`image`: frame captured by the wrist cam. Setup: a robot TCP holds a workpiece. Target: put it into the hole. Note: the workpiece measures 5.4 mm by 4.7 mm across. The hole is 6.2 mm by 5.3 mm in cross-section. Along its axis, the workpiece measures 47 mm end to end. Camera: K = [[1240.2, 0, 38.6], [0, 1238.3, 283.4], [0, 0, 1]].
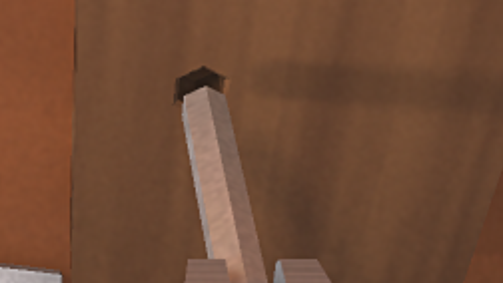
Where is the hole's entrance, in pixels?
(201, 91)

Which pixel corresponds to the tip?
(203, 103)

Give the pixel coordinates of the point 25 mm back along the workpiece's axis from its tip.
(234, 259)

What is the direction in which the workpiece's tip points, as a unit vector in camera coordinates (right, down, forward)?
[-0.03, -0.72, 0.70]

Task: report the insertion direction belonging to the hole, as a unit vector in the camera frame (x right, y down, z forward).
[0.00, -0.70, 0.71]

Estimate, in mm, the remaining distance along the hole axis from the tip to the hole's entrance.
5.7 mm

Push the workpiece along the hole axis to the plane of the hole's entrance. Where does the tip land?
(198, 73)

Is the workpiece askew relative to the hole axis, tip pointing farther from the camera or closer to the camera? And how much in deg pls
closer, 2 degrees

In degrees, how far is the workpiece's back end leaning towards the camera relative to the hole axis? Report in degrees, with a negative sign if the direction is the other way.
-2

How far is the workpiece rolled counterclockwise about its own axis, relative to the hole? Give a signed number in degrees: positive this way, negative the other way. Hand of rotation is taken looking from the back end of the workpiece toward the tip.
0

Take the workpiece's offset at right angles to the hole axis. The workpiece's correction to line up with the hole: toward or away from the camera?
Away

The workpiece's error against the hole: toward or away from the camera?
Toward

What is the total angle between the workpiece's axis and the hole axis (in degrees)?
2 degrees
